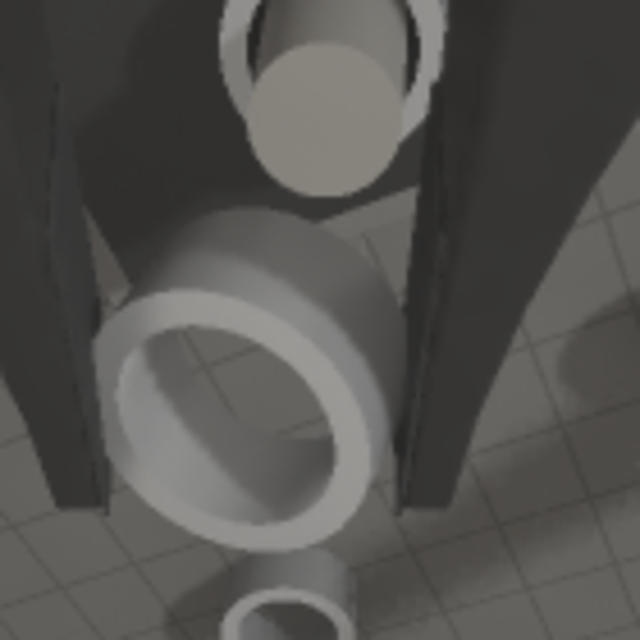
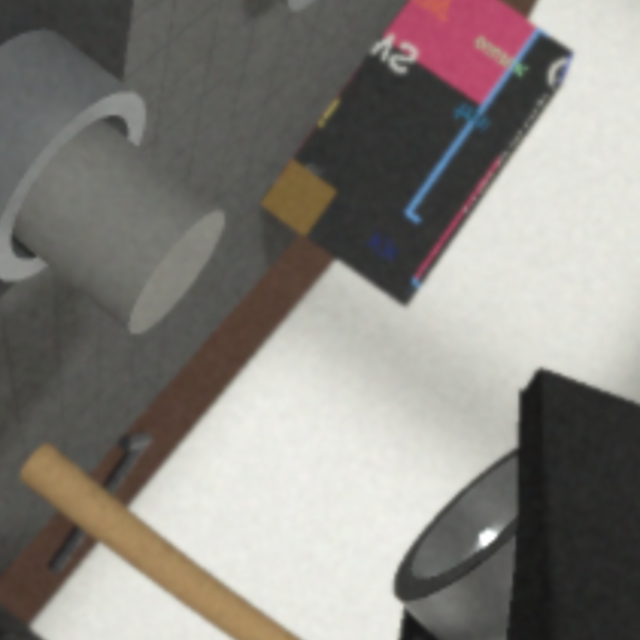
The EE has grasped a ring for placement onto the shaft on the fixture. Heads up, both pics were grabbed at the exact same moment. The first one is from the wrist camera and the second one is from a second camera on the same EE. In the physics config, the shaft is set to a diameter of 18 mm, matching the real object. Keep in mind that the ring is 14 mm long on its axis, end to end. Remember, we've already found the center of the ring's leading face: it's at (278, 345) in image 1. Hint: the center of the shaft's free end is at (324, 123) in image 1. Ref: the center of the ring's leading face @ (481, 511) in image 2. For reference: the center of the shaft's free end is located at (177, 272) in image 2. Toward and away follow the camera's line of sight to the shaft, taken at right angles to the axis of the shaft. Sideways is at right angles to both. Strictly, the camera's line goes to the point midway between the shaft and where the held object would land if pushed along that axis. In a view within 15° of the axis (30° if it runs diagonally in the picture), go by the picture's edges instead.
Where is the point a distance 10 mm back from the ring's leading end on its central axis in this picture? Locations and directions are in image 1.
(240, 406)

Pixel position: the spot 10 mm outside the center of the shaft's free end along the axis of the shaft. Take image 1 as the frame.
(319, 168)

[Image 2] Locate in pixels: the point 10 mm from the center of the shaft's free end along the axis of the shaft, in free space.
(245, 324)

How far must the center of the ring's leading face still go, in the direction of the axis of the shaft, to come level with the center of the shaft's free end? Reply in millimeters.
44.4 mm

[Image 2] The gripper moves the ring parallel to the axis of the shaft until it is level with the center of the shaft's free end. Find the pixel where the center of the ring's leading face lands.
(168, 287)

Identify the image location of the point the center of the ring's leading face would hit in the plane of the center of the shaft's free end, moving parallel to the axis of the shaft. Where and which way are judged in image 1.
(308, 114)

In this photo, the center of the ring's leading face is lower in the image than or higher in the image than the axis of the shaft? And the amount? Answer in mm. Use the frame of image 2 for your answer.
lower, 2.0 mm

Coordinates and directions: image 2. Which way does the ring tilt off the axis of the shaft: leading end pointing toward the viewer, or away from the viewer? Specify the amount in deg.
toward, 11°

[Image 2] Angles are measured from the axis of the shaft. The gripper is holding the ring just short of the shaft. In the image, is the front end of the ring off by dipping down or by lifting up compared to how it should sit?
up

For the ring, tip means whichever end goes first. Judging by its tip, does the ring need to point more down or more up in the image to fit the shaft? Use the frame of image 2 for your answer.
down

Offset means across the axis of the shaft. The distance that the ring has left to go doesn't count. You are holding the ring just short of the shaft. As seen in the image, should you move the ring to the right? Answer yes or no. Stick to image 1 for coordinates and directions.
Yes

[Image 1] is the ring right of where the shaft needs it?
no
